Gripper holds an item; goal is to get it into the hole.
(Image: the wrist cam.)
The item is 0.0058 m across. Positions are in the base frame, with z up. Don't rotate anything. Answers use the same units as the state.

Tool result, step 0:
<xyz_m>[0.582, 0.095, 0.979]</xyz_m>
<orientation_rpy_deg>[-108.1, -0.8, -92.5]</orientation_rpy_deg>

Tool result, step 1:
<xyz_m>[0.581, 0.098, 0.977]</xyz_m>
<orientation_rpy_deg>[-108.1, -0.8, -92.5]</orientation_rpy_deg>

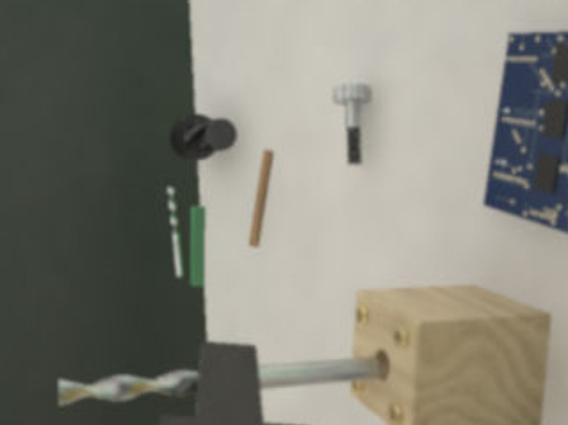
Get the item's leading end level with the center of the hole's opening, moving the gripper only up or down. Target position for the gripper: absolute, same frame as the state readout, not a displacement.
[0.581, 0.098, 0.975]
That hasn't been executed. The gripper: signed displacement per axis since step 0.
[-0.001, 0.003, -0.002]
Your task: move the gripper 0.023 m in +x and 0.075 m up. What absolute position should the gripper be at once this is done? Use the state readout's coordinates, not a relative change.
[0.604, 0.098, 1.052]
